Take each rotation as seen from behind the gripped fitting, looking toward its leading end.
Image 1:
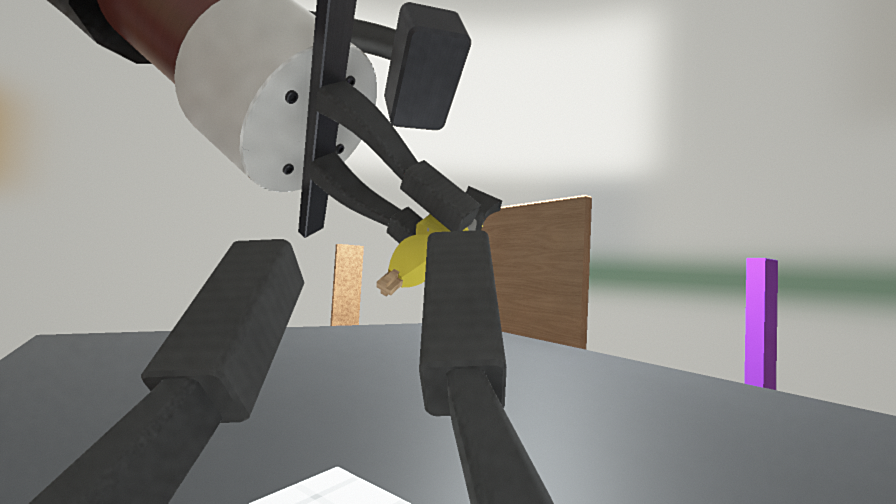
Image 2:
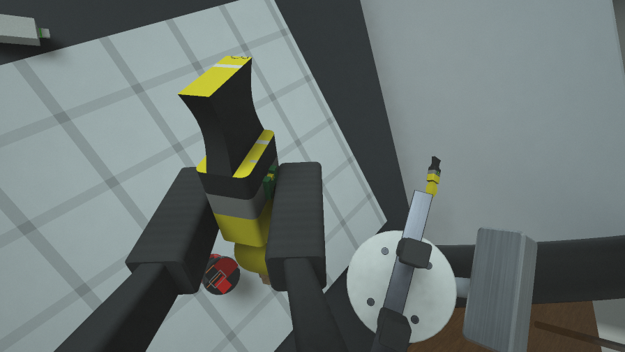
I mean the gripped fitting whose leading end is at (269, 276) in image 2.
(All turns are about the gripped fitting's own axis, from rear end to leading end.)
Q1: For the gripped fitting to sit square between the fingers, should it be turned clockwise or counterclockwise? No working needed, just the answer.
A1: counterclockwise
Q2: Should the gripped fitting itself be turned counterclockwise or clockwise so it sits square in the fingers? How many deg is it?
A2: 14.0° counterclockwise
